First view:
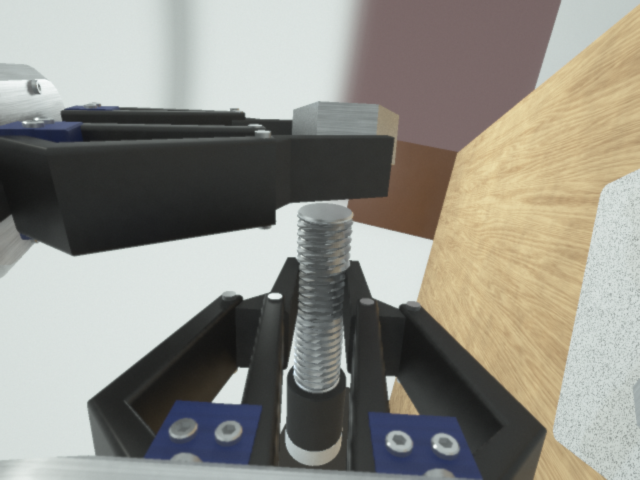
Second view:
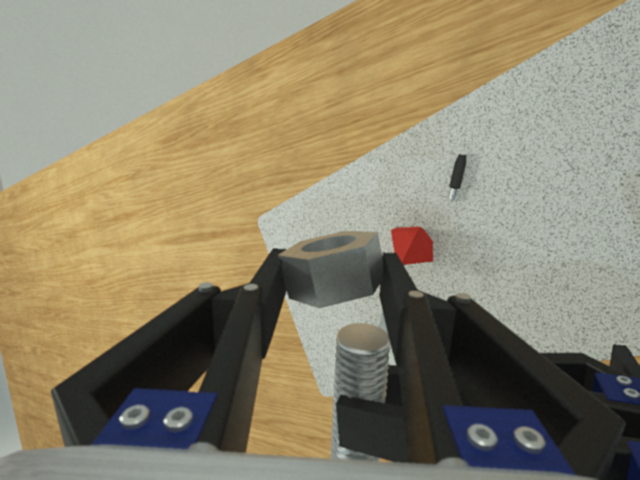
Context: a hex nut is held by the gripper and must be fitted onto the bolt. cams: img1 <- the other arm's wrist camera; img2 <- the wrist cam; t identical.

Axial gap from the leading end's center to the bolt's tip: 17 mm
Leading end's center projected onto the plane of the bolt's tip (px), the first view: (339, 201)

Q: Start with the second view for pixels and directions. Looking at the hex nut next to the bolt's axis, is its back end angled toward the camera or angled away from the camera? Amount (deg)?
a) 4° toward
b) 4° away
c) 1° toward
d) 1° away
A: b

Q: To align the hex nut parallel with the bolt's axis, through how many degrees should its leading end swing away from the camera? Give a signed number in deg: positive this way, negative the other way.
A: 4
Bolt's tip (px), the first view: (325, 210)
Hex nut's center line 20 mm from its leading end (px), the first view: (345, 113)
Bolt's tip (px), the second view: (363, 336)
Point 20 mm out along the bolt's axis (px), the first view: (328, 162)
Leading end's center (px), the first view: (342, 162)
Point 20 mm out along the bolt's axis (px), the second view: (366, 293)
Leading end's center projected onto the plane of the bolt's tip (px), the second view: (336, 322)
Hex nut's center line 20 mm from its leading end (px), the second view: (328, 244)
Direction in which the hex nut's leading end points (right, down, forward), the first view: [-0.06, 0.98, 0.17]
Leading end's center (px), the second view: (337, 287)

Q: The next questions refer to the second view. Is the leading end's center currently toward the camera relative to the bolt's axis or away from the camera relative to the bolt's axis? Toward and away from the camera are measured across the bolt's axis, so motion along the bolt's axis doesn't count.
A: Away

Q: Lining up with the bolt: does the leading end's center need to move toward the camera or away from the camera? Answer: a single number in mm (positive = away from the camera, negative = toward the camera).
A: -10

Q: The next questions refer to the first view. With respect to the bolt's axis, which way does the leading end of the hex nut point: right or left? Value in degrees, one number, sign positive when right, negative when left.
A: 0
